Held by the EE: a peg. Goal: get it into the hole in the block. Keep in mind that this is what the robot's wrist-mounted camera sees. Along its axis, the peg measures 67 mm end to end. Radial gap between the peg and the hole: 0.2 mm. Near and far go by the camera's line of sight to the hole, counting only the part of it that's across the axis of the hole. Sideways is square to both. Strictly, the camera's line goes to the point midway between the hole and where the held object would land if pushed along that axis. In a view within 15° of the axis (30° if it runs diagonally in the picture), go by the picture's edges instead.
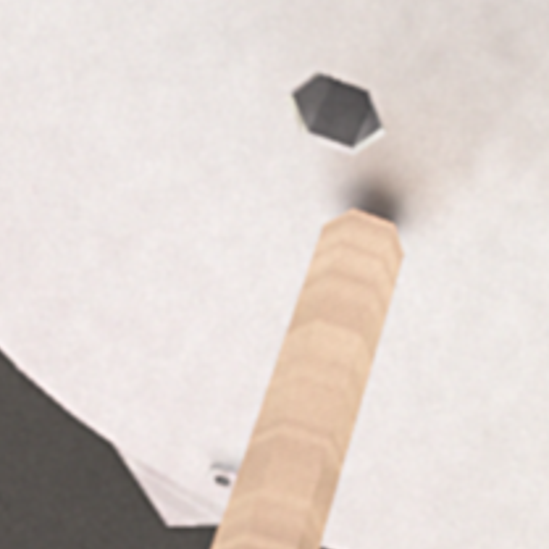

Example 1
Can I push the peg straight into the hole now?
Not yet. Swing the peg's tail end 4 deg to the left and 4 deg toward the viewer, pivoting on its tip. Roll it 5 deg anticlockwise, as seen from its tail end. Move the peg 7 mm to the left and 12 mm toward the viewer. Then guide it straight in.
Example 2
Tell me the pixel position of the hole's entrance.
(335, 114)
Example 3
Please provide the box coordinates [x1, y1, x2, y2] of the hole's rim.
[291, 77, 379, 149]
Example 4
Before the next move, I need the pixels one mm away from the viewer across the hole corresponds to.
7.9
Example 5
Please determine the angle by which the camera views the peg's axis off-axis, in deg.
47
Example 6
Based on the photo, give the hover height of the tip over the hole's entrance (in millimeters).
2
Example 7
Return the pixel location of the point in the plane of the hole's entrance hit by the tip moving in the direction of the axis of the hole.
(370, 224)
